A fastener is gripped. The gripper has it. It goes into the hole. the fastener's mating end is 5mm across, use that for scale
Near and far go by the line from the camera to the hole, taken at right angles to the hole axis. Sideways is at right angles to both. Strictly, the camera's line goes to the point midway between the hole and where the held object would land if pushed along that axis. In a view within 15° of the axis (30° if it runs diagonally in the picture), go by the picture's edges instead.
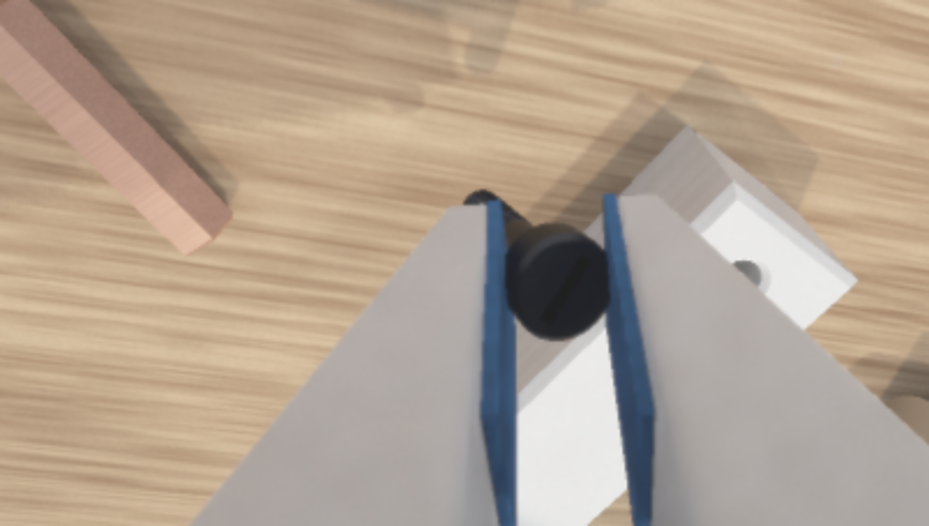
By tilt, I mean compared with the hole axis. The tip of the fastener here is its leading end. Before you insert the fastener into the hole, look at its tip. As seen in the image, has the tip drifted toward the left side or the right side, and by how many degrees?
The left side, 17 degrees
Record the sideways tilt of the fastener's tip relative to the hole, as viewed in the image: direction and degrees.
Left, 17°
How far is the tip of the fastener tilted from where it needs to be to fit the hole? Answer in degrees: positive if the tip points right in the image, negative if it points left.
-17°
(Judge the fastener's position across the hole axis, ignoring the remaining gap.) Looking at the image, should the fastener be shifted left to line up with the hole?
No
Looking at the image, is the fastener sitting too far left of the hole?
Yes
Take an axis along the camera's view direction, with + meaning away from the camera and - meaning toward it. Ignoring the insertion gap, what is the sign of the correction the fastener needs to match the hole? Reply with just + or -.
+
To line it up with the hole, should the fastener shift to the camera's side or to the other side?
the other side
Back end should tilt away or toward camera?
away
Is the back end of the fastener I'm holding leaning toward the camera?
Yes.
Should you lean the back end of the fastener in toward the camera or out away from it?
away
